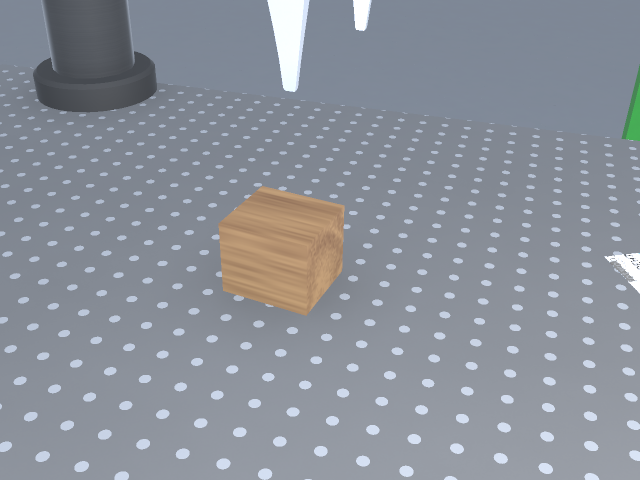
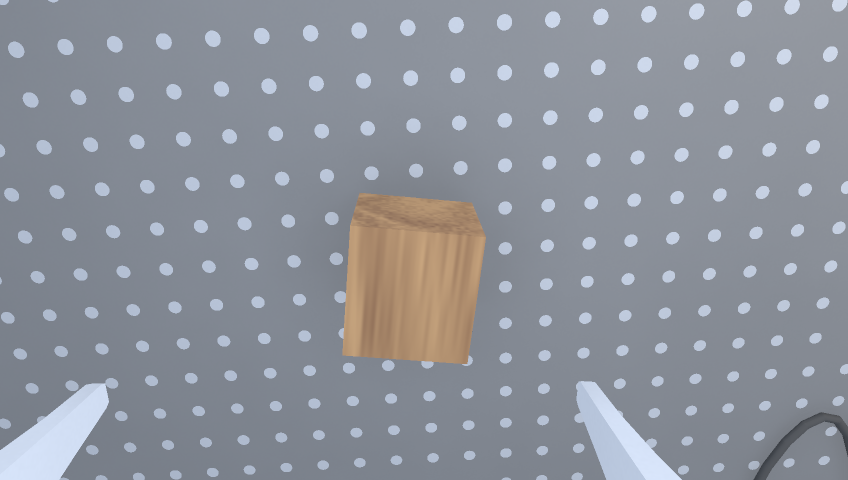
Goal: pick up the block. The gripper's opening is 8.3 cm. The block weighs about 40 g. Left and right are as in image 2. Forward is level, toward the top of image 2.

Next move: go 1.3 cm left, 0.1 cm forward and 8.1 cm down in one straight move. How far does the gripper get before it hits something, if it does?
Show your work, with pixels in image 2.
Path of the gripper's tip: [345, 391] to [327, 236]
Height above the table: 10.9 cm to 2.8 cm
After 7.4 cm, a finger hits the block at [467, 240].
Answer: About 7.4 cm
